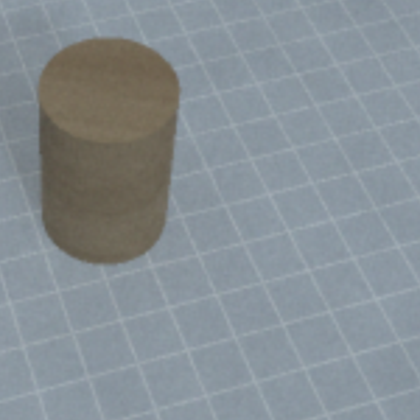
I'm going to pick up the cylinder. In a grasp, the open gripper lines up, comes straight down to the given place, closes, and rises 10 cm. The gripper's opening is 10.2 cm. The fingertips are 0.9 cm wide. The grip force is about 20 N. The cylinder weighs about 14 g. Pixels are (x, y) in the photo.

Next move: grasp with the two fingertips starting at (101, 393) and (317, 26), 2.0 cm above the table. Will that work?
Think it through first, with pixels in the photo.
Way in: clear.
Between the pads: nothing. They close 0.6 cm to the side of it.
Answer: No.
